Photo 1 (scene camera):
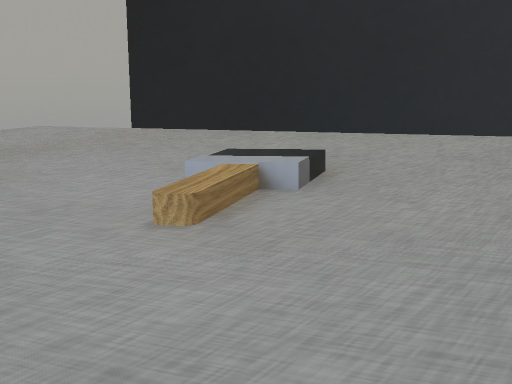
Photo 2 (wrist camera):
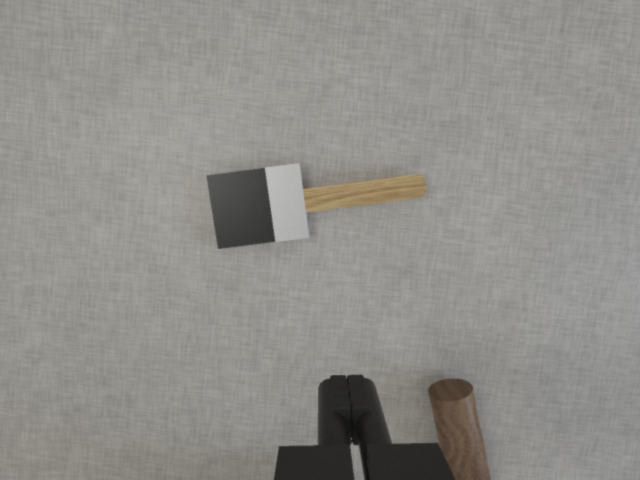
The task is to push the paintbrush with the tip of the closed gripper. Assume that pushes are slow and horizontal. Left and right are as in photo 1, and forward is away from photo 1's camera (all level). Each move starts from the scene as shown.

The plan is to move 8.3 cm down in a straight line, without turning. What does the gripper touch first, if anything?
Nothing

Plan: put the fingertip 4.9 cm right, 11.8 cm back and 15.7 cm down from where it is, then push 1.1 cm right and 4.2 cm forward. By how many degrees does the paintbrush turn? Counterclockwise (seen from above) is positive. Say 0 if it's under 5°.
0

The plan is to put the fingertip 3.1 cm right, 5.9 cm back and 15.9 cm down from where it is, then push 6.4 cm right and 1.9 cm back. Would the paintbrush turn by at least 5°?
Yes

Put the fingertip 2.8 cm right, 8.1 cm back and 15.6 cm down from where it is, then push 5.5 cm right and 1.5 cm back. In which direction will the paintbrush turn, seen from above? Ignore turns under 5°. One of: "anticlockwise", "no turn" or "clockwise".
anticlockwise

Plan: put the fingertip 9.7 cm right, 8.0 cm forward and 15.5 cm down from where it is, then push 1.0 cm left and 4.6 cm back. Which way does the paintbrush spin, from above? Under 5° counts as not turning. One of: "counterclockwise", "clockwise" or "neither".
neither
